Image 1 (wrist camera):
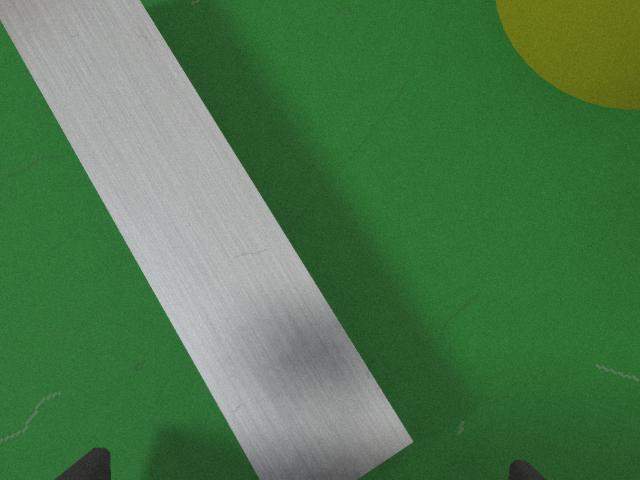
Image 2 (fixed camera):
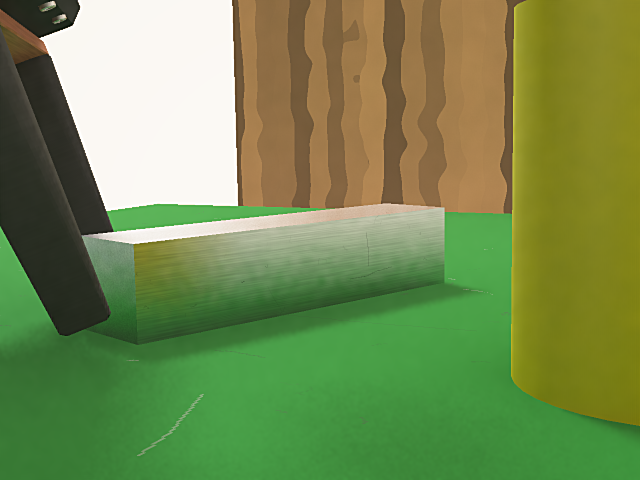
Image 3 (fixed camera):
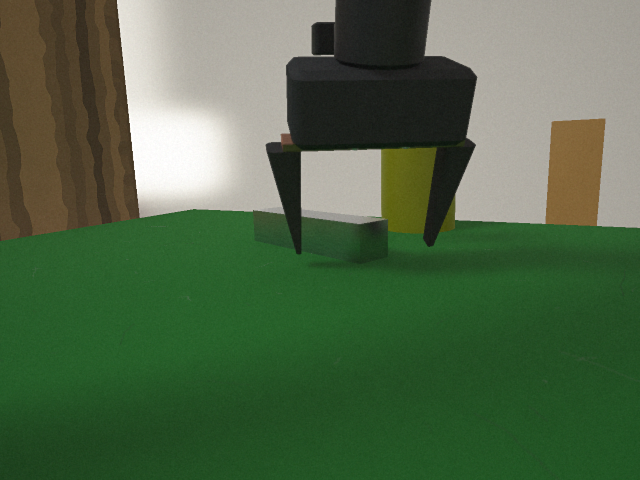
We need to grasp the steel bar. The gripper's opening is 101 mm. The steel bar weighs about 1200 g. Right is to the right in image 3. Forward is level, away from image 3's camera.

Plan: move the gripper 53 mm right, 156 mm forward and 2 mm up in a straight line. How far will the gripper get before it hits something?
About 37 mm
